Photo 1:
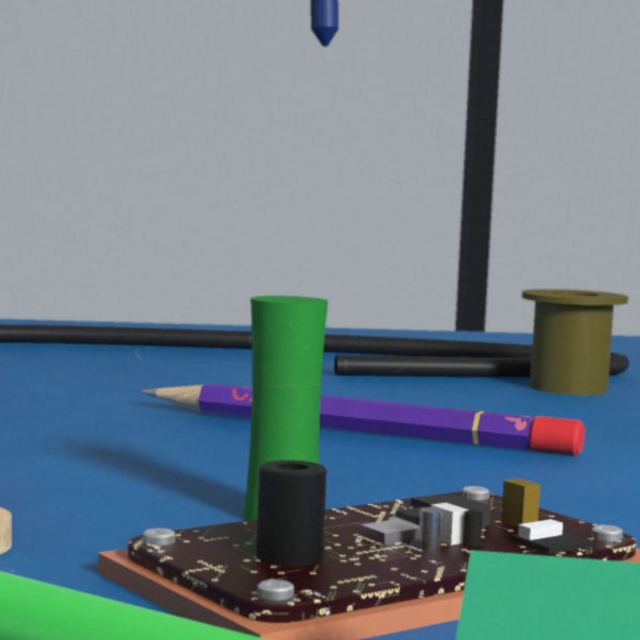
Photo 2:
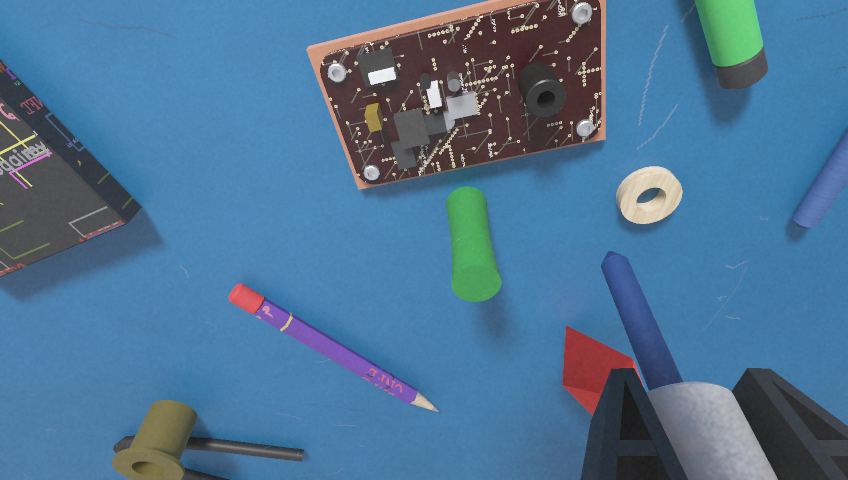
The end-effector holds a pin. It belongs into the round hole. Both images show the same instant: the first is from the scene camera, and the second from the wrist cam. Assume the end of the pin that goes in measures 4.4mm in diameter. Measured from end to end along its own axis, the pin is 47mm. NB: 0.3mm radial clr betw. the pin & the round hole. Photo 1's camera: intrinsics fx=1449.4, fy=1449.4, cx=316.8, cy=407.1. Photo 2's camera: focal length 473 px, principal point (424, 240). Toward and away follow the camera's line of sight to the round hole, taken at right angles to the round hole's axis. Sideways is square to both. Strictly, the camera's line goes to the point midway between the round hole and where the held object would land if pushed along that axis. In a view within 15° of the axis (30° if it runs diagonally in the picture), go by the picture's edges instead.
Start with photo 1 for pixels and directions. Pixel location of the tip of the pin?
(325, 46)
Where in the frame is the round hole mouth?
(292, 466)
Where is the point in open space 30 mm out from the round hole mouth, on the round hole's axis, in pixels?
(299, 282)
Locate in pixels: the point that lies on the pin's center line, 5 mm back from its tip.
(324, 13)
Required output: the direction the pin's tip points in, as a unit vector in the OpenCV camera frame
[0.02, 1.00, 0.08]
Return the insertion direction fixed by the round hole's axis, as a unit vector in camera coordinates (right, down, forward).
[-0.04, 0.99, 0.17]
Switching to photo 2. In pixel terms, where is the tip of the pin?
(609, 252)
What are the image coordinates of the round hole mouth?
(546, 99)
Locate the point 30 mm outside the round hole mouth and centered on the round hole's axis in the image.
(572, 149)
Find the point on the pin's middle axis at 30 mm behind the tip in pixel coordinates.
(683, 428)
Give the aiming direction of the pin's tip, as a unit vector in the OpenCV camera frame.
[-0.02, -0.69, 0.72]
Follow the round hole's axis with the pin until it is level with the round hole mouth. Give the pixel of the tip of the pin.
(535, 99)
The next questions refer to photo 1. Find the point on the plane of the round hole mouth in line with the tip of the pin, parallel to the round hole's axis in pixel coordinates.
(309, 465)
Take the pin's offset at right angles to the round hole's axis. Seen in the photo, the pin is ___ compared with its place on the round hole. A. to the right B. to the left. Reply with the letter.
A
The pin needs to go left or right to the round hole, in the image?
Left
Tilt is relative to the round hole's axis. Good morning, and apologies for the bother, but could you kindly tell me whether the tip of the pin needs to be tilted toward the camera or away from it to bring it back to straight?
Away
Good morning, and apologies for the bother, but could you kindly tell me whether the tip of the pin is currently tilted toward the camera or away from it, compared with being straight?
Toward
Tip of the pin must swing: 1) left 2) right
1
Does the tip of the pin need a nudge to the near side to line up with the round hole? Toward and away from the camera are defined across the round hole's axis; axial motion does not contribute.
yes
